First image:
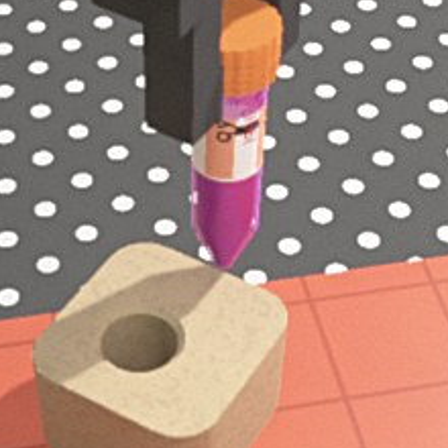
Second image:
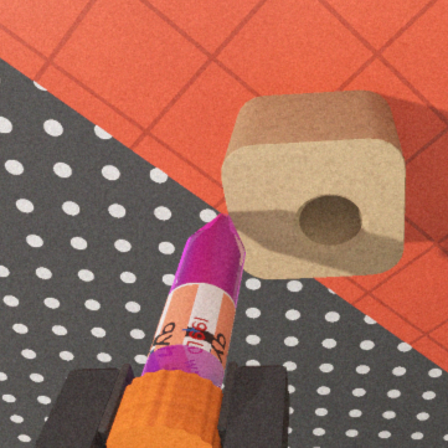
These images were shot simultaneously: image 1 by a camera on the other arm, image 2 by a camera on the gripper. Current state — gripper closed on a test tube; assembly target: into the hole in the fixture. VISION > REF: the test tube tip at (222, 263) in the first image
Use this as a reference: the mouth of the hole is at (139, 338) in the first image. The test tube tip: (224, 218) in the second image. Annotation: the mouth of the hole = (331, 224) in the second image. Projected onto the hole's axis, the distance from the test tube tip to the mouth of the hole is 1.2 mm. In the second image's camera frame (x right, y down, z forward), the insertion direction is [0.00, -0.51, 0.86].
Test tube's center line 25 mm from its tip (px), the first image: (225, 192)
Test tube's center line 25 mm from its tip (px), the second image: (209, 275)
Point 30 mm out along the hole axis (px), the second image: (333, 295)
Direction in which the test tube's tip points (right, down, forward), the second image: [0.00, -0.51, 0.86]
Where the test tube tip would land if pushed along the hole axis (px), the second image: (224, 216)
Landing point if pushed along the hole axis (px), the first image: (222, 267)

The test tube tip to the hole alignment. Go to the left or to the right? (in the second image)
Right

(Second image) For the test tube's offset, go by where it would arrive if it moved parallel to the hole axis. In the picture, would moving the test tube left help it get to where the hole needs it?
No

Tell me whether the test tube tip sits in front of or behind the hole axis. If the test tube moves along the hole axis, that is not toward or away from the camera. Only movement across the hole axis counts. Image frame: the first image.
Behind

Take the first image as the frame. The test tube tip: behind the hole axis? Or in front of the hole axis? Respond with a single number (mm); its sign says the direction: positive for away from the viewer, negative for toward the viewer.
25.6
